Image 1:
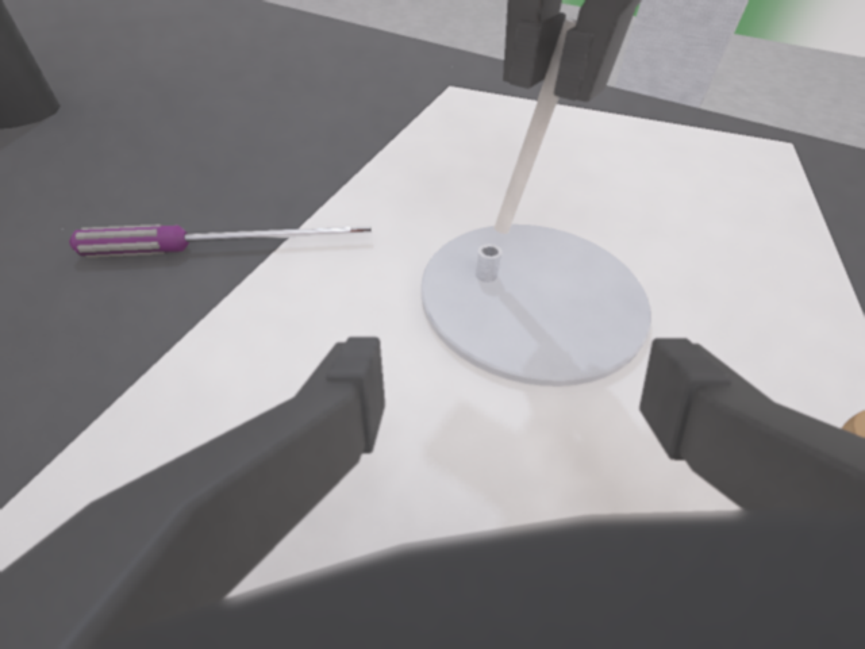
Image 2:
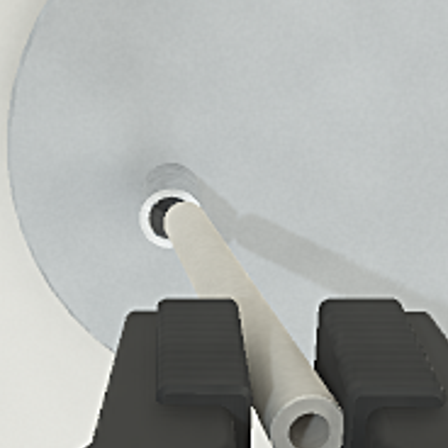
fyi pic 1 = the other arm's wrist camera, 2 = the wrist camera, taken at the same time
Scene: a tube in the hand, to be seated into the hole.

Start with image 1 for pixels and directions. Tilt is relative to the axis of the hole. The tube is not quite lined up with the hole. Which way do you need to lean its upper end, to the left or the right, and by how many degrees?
To the left, 9°
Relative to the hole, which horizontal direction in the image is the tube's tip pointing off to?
Left
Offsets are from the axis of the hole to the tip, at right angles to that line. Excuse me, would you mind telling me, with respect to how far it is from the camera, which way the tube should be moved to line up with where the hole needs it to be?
Nearer the camera
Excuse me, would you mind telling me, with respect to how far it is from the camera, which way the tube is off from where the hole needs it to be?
Too far from the camera
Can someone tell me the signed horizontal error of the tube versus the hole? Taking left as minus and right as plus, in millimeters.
+3 mm
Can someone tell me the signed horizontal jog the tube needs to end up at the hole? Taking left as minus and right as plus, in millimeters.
-3 mm
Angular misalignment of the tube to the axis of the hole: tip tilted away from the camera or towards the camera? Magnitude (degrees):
Towards, 4°
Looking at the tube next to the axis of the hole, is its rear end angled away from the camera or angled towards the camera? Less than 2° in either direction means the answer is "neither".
Away
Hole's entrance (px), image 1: (490, 251)
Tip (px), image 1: (501, 229)
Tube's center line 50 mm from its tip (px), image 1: (549, 94)
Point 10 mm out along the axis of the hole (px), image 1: (493, 230)
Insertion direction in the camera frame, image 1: [-0.03, 0.69, 0.73]
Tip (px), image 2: (185, 222)
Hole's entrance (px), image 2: (171, 218)
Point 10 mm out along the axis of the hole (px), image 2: (171, 243)
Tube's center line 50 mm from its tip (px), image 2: (256, 343)
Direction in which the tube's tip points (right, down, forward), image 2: [-0.05, -0.28, 0.96]
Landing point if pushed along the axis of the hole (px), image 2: (183, 199)
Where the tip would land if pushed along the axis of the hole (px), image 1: (498, 248)
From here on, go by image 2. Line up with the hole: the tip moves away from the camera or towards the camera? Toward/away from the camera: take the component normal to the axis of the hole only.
Away
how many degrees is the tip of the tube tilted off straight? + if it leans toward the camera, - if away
-7°
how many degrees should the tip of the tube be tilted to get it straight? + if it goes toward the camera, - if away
+7°
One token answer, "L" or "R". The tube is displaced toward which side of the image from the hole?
R
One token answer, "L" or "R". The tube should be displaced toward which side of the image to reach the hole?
L
